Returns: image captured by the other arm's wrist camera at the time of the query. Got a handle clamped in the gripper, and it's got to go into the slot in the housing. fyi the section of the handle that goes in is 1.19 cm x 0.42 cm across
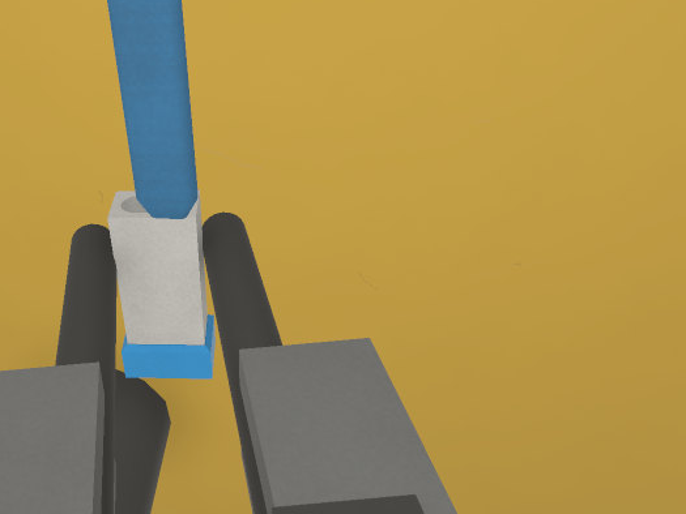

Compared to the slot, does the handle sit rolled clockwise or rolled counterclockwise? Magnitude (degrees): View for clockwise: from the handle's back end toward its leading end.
7 degrees clockwise
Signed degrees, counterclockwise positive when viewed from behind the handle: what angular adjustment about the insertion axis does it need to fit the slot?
+7
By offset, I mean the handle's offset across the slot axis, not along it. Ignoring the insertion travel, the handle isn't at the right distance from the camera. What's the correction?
Move it farther from the camera.
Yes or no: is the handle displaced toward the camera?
Yes
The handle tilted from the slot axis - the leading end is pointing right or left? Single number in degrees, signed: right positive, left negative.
1
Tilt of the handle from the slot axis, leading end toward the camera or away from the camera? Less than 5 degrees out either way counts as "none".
none
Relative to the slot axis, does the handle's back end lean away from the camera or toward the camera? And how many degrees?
0 degrees
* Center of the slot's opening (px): (154, 203)
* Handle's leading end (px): (169, 215)
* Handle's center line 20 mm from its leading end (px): (157, 117)
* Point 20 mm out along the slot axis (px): (144, 116)
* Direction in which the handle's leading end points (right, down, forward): [0.10, 0.78, 0.61]
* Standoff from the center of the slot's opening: 6 mm
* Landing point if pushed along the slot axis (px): (171, 241)
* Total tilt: 1 degree
